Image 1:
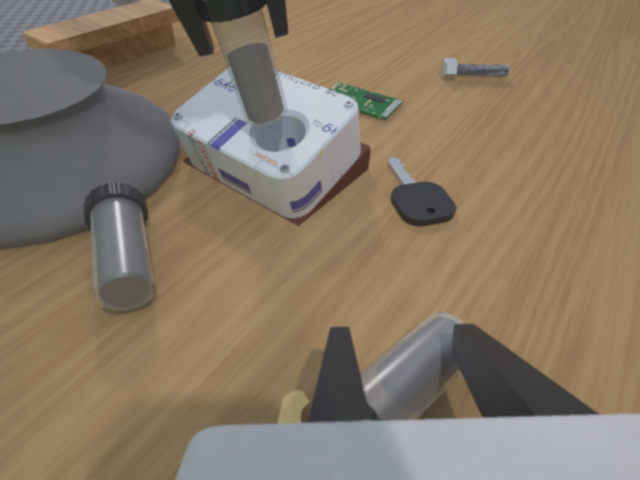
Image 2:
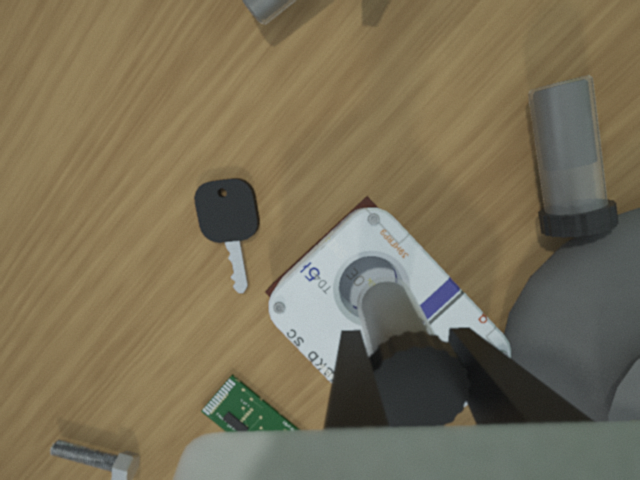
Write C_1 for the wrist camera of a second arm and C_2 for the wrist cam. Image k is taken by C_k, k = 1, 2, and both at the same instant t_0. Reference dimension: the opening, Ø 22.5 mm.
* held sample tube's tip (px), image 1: [266, 116]
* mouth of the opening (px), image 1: [279, 129]
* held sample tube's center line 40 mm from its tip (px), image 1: [236, 15]
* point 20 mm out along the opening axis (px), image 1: [269, 90]
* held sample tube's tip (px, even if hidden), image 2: [385, 301]
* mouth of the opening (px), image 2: [371, 289]
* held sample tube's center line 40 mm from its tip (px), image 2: [411, 370]
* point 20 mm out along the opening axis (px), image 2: [378, 301]
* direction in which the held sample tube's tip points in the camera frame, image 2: [-0.02, -0.29, 0.96]
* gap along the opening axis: 5.8 mm
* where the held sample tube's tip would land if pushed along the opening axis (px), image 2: [382, 298]
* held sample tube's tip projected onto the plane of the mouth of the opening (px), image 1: [269, 126]
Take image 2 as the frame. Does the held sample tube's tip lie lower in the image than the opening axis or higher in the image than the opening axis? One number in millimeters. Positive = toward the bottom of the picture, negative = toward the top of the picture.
3.2
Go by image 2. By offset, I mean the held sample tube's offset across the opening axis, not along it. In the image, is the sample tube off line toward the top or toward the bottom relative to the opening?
Toward the bottom
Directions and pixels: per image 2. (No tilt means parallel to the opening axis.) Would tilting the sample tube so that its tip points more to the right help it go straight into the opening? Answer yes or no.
yes
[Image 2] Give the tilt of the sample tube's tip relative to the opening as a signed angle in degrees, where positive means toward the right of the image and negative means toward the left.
-2°
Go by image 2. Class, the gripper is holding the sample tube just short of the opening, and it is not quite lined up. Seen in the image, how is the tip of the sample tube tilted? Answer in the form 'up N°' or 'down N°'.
up 13°
